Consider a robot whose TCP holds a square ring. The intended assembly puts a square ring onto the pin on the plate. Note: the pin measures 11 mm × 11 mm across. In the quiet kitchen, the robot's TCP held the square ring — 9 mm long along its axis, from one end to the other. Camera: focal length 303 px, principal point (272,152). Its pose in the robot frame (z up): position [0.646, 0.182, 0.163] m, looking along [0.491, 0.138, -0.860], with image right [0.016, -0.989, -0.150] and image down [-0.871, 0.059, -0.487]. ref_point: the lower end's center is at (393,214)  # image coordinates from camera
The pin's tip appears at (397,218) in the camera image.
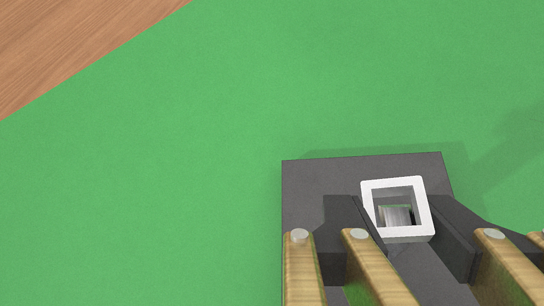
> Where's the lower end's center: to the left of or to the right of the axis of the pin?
left
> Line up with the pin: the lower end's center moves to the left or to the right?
right
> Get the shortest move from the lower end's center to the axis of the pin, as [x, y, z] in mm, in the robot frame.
[-0.5, -1.9, 0.0]
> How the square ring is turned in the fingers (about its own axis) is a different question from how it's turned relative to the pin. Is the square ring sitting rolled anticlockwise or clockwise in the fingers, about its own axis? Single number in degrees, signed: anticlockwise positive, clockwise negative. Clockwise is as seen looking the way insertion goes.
-1
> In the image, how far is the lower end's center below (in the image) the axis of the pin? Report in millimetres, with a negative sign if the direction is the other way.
-0.5
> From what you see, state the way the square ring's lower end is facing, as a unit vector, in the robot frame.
[0.02, -0.14, -0.99]
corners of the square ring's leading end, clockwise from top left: (361,190), (417,185), (430,241), (368,244)
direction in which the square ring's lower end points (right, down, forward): [0.28, 0.46, 0.84]
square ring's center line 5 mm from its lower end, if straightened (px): (396,209)
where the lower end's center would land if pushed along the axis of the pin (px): (391,217)
